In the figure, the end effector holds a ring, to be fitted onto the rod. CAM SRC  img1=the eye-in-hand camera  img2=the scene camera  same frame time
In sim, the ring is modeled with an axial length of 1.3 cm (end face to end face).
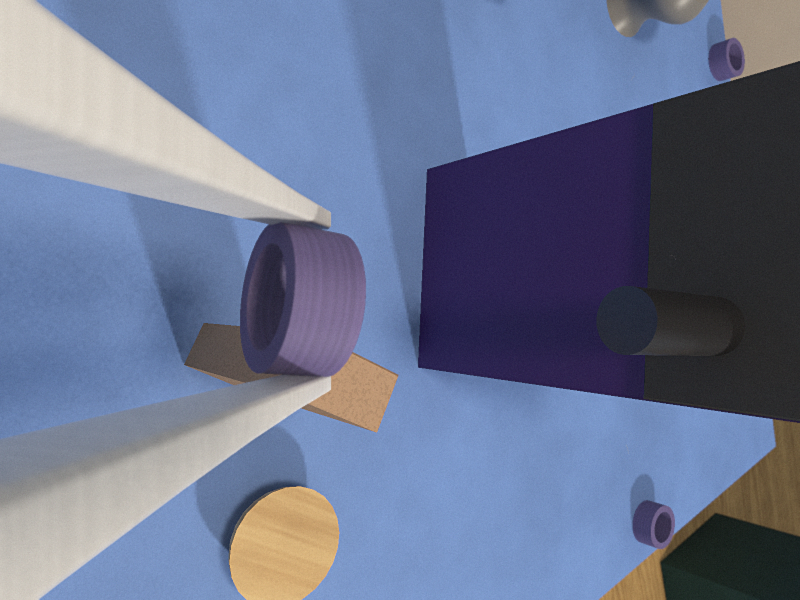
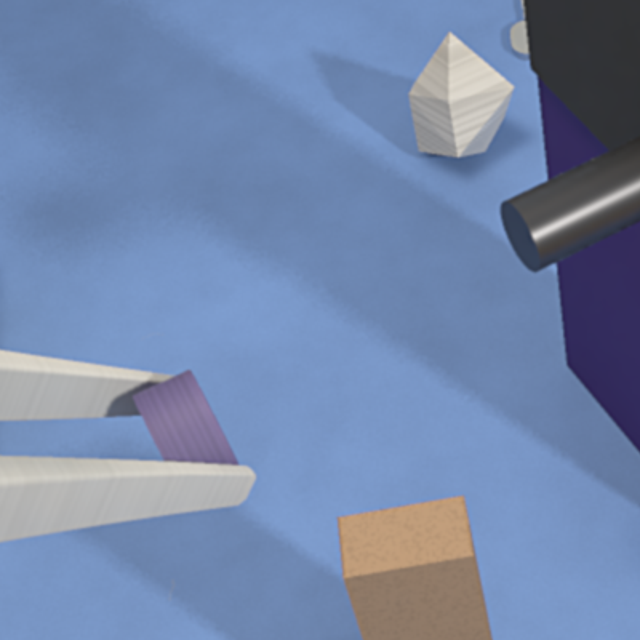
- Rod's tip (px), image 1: (625, 320)
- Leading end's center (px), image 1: (331, 305)
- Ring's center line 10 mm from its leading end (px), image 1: (280, 298)
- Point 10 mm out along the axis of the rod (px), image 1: (599, 318)
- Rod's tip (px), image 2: (519, 237)
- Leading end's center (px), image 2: (219, 426)
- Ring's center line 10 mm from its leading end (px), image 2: (175, 448)
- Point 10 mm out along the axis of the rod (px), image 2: (479, 256)
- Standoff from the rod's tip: 74.2 mm
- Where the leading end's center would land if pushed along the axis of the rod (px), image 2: (525, 275)
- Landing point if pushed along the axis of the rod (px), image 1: (585, 321)
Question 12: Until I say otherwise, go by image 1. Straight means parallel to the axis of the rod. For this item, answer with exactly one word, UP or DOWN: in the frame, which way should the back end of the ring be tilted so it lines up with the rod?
DOWN
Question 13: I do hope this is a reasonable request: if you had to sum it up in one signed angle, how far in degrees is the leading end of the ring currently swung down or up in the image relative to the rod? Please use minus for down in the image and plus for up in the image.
-3°
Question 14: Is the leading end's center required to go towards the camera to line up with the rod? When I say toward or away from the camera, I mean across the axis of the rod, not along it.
Yes
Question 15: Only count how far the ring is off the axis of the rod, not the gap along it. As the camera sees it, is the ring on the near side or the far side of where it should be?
the far side
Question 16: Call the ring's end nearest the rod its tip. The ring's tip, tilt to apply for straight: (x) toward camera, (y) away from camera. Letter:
y
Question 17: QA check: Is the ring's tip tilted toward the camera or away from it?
The tip is tilted 3° toward the camera.
